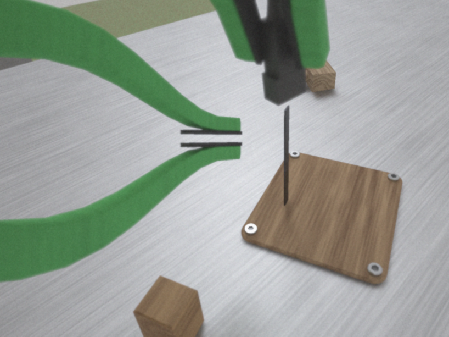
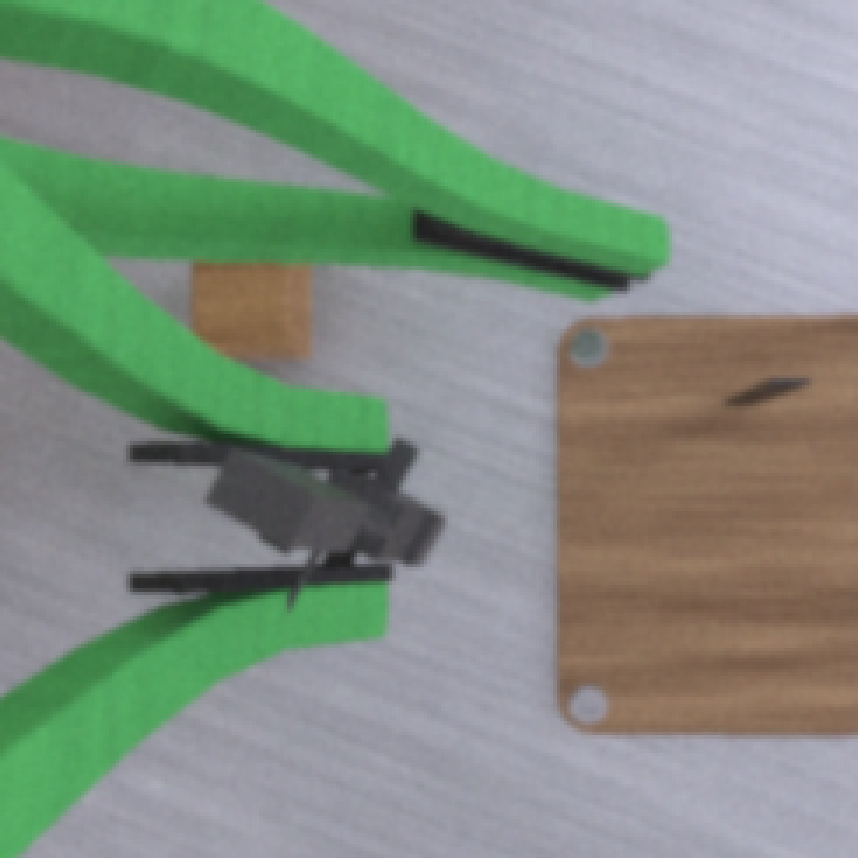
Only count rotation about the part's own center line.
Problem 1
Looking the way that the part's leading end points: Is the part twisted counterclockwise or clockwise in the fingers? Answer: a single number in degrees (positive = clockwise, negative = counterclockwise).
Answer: 29

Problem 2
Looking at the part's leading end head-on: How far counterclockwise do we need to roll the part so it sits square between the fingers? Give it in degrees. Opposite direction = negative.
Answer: -29

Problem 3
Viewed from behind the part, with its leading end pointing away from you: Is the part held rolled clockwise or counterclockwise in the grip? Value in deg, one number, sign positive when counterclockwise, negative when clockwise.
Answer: -29

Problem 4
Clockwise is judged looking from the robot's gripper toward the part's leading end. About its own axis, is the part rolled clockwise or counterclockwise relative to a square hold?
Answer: Clockwise
